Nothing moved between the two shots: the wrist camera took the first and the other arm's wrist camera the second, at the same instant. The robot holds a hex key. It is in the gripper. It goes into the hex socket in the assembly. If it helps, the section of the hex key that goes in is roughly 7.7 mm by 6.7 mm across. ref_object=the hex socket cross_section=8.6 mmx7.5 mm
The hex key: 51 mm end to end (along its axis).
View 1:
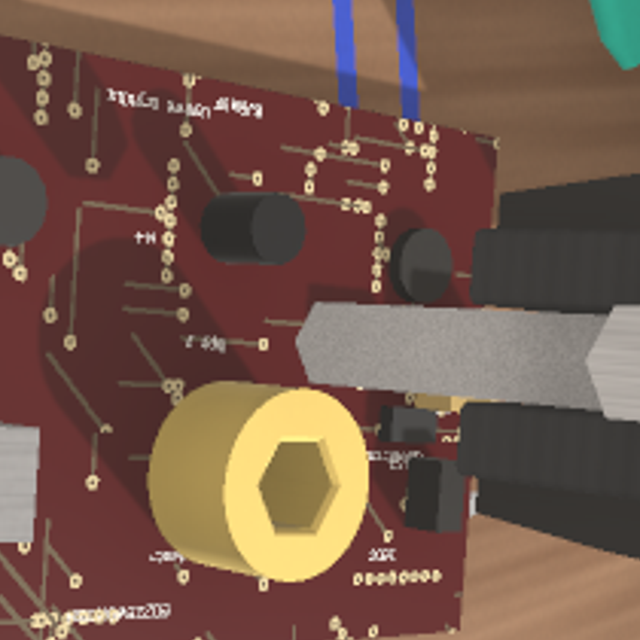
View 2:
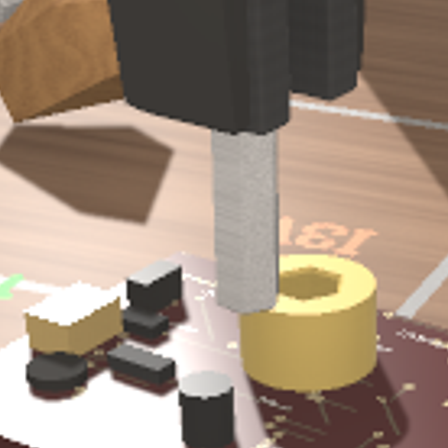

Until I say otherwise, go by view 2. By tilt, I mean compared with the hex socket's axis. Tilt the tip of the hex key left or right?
Right
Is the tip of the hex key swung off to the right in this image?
No.
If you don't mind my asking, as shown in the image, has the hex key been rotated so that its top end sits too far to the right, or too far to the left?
Its top end sits 1.6° too far to the right.
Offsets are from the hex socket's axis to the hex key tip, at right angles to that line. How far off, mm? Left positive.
6.9 mm
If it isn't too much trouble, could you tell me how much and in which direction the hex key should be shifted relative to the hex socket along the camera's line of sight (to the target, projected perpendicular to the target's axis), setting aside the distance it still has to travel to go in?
10.2 mm away from the camera
